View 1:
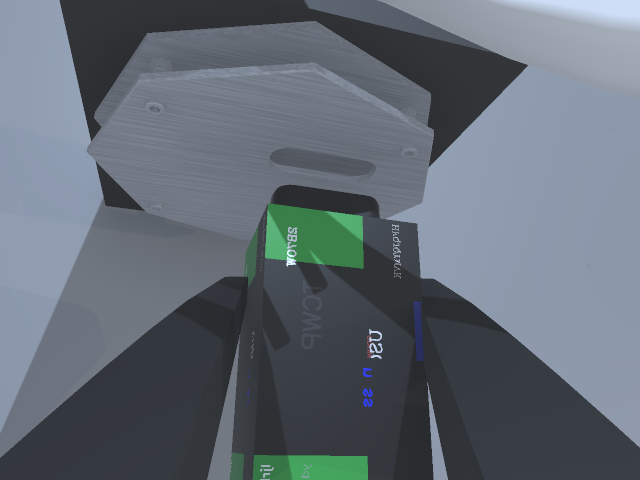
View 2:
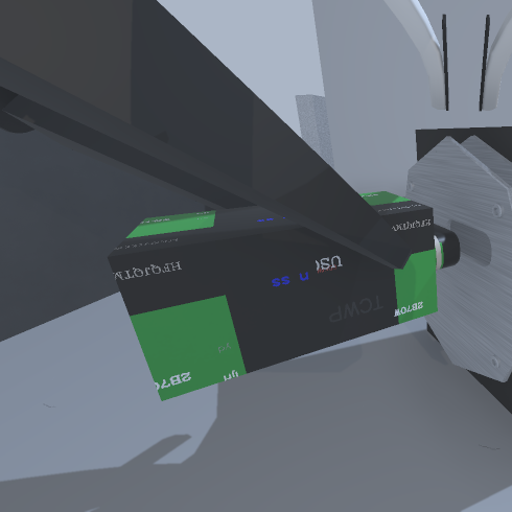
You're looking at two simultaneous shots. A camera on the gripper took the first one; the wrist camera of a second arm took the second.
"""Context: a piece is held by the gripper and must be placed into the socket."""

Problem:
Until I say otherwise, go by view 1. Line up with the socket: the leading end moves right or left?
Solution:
left
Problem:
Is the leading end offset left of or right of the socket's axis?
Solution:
right
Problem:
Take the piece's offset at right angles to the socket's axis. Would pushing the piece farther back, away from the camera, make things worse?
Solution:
No
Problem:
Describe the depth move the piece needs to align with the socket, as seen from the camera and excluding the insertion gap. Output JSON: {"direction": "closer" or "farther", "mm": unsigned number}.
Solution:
{"direction": "farther", "mm": 3}
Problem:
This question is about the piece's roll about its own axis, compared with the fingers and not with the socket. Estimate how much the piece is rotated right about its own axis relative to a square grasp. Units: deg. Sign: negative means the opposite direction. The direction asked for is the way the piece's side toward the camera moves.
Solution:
+17
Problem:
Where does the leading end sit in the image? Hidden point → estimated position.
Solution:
[325, 199]
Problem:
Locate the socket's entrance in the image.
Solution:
[322, 166]
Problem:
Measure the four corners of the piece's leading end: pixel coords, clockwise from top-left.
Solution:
[278, 182], [381, 197], [366, 214], [270, 201]
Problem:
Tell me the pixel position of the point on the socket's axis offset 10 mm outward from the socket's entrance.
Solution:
[322, 197]
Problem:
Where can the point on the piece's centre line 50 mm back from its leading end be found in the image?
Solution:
[323, 389]
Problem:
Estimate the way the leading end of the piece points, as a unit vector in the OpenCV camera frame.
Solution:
[0.01, -0.93, 0.37]
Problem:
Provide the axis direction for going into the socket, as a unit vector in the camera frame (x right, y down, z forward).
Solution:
[0.01, -0.93, 0.37]
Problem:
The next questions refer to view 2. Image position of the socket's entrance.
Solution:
[466, 241]
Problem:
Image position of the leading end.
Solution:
[438, 240]
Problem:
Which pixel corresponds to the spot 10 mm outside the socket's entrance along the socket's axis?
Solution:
[443, 246]
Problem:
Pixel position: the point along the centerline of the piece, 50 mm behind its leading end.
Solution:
[287, 271]
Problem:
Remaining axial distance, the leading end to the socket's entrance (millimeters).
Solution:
12 mm
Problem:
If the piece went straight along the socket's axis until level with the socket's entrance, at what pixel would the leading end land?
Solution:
[466, 234]
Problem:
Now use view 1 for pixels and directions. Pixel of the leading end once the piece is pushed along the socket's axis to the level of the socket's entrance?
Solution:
[325, 161]
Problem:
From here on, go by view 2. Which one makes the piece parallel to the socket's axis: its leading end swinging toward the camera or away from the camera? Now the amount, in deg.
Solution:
0°
